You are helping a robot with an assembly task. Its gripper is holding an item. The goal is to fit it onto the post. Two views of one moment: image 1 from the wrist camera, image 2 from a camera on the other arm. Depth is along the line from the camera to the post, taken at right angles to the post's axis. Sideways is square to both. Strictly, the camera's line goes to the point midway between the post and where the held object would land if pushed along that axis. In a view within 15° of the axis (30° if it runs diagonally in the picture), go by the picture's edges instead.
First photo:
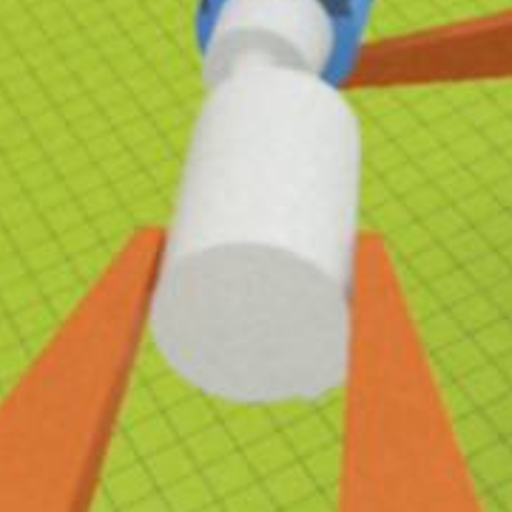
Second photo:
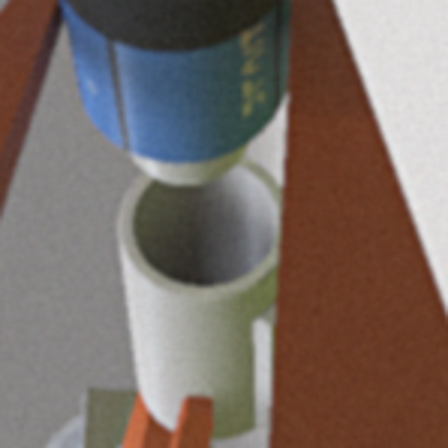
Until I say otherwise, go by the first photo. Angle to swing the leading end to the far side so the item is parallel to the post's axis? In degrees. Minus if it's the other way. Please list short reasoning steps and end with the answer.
Leading end at (276, 142)
30 mm back along its center line: (256, 282)
If it were straight, that would be at (223, 281)
The difference has a component of 9.4 px to the near side
At about 7.55 px/mm, that's 9.4 / 7.55 = 1.2 mm
Its rear end leans asin(1.2 / 30) = 2° that way, so its leading end points to the far side
So: -2
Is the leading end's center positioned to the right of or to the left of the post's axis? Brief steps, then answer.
Leading end at (276, 142), post at (242, 108)
Gap along the axis ≈ 5.2 mm
Pushed straight on, it lands at (284, 121)
Its miss has a component of 43.2 px right
Scale that way ≈ 8.09 px/mm
Offset = 43.2 / 8.09 = 5.3 mm
So: right
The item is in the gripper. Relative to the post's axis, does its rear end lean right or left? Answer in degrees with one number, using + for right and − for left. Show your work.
Leading end at (276, 142)
30 mm back along its center line: (256, 282)
If it were straight, that would be at (223, 281)
The difference has a component of 31.0 px right
At about 9.5 px/mm, that's 31.0 / 9.5 = 3.3 mm
Its rear end leans asin(3.3 / 30) = 6° that way, so its leading end points left
So: 6
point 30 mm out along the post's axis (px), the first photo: (186, 238)
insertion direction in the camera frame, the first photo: [0.16, -0.57, 0.80]
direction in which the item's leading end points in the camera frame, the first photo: [0.04, -0.58, 0.81]
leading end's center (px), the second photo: (205, 221)
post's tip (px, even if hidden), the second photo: (191, 161)
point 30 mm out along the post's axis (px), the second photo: (200, 265)
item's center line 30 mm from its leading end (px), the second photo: (212, 343)
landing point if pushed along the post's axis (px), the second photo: (203, 202)
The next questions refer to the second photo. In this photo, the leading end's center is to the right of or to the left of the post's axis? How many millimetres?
right, 1.0 mm
